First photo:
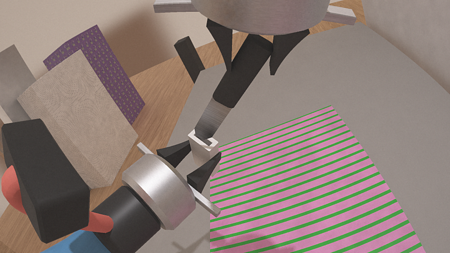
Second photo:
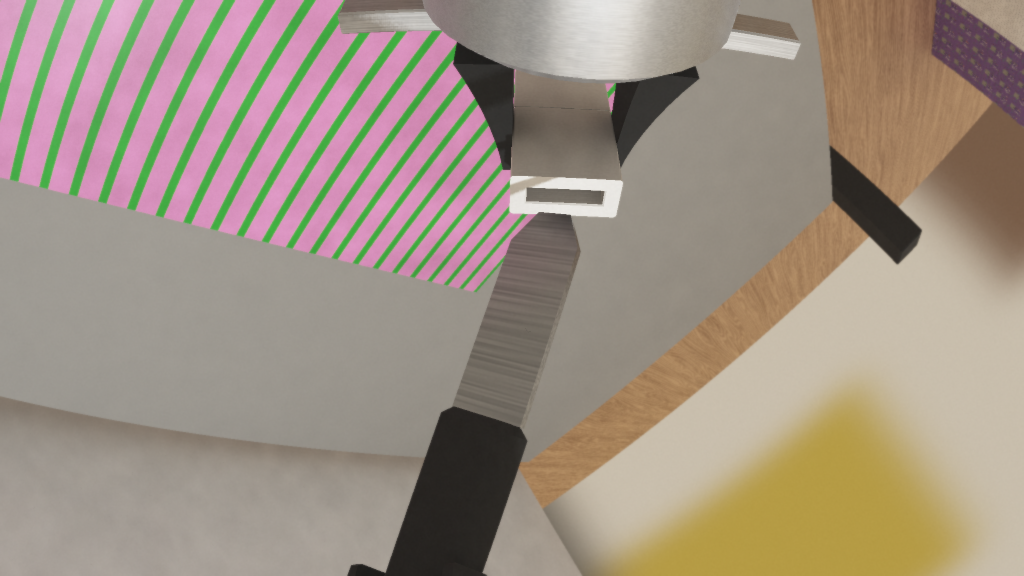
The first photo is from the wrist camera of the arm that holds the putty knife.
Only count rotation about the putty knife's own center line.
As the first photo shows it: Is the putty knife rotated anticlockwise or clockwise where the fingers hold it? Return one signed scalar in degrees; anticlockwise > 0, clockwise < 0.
-11.9
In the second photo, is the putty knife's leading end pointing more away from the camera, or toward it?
Away
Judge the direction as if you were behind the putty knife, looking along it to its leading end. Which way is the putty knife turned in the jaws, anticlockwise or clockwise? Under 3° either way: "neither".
Clockwise
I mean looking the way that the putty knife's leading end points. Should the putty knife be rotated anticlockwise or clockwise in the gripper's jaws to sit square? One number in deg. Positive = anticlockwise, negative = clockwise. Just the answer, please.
11.9
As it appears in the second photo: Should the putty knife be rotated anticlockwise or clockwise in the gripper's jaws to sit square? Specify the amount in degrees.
11.9° anticlockwise
